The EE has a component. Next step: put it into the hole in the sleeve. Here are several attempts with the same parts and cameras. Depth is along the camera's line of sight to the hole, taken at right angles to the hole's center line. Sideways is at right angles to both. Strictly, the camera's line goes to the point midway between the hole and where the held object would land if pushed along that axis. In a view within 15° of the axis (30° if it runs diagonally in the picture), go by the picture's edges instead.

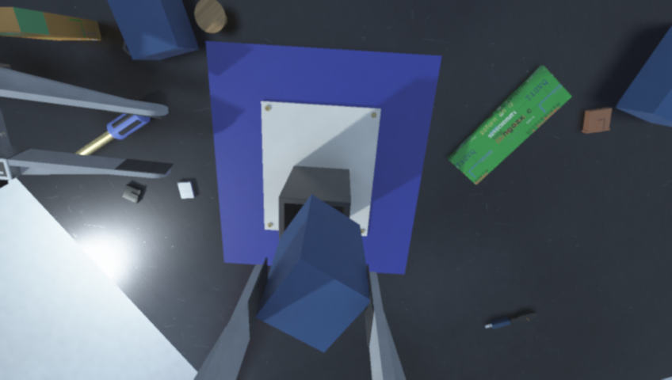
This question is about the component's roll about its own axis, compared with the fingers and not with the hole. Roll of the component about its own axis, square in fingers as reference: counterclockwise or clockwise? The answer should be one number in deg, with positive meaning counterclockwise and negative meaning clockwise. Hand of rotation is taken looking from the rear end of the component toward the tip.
-32
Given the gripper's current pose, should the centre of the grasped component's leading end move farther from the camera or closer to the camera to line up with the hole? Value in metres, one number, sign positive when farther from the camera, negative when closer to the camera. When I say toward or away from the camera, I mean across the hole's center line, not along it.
0.003
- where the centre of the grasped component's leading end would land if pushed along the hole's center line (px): (320, 229)
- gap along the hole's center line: 0.002 m

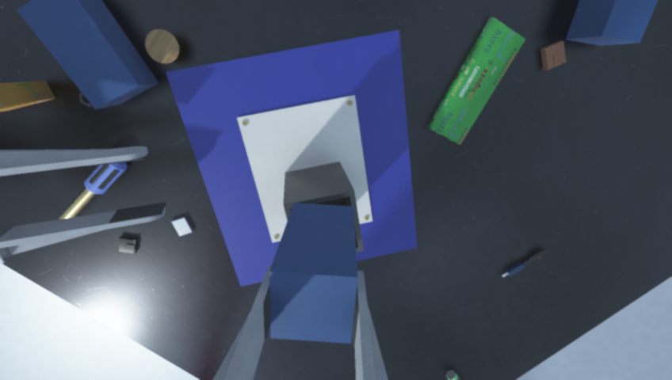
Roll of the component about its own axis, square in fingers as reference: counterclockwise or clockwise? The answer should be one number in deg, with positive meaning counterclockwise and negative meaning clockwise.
0
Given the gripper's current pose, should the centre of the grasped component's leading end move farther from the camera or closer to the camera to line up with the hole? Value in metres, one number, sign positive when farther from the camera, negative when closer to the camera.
0.001
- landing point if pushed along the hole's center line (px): (321, 228)
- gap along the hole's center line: 0.004 m

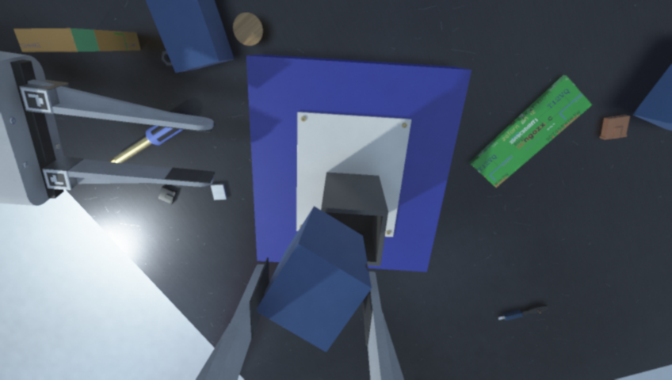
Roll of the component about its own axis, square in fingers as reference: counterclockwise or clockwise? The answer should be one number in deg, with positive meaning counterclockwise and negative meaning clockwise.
-29
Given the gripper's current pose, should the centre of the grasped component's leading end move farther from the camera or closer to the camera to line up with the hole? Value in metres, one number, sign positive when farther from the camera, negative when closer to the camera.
0.006
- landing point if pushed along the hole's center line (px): (324, 230)
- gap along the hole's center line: 0.019 m

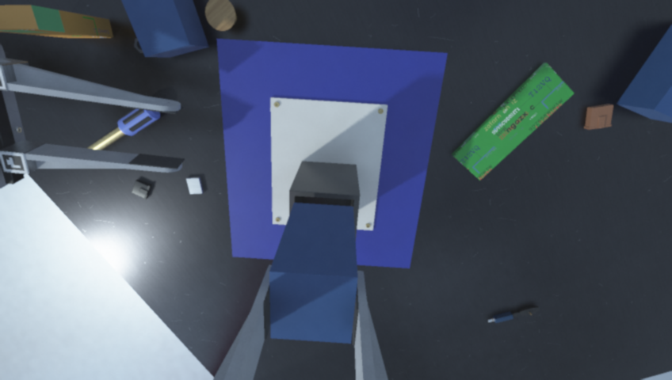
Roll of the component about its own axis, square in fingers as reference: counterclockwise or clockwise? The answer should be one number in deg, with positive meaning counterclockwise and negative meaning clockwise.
0
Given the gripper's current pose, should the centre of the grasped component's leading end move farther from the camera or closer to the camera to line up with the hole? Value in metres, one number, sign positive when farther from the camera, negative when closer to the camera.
0.000
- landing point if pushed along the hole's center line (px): (323, 224)
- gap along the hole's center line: 0.010 m

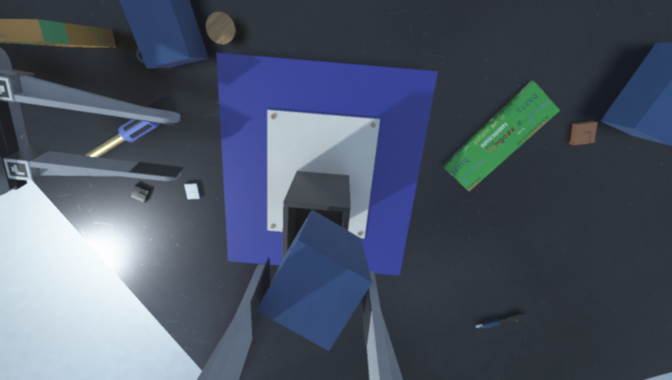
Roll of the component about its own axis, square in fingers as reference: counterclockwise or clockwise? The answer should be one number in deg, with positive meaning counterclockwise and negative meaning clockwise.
-27
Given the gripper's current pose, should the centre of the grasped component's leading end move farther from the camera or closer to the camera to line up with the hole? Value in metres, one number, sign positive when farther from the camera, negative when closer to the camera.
0.000
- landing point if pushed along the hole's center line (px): (323, 235)
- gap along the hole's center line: 0.018 m

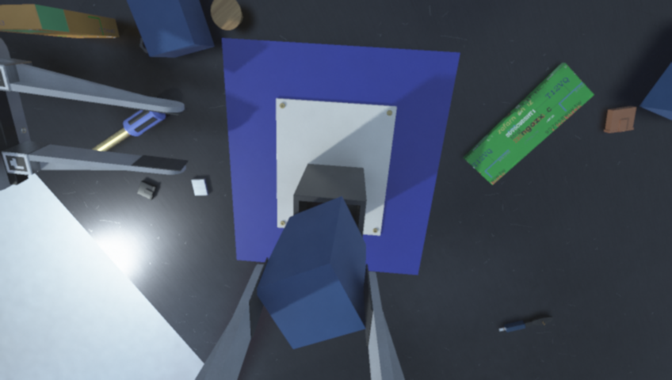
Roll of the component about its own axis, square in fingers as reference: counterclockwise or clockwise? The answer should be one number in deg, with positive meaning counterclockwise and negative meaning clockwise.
29
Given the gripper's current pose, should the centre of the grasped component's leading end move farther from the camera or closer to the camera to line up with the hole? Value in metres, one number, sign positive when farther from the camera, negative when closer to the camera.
0.000
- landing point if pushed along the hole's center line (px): (328, 229)
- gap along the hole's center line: 0.001 m

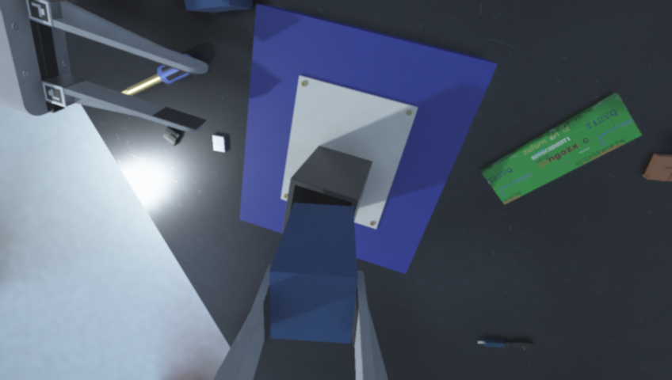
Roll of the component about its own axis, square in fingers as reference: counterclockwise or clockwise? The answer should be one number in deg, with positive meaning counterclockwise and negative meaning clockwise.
0
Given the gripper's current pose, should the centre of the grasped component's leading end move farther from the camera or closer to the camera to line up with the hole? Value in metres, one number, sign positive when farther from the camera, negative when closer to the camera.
-0.001
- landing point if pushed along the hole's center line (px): (325, 223)
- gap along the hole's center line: 0.009 m

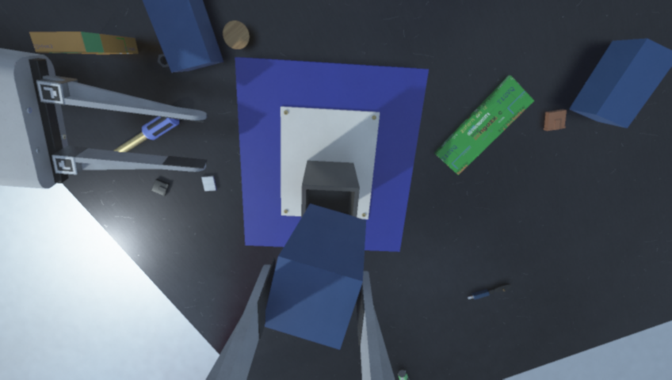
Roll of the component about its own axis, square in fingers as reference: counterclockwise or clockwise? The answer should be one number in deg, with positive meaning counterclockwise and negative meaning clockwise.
-11
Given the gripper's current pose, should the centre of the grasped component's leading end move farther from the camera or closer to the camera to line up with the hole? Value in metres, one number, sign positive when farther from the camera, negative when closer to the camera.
0.009
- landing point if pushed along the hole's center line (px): (330, 203)
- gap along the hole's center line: 0.060 m
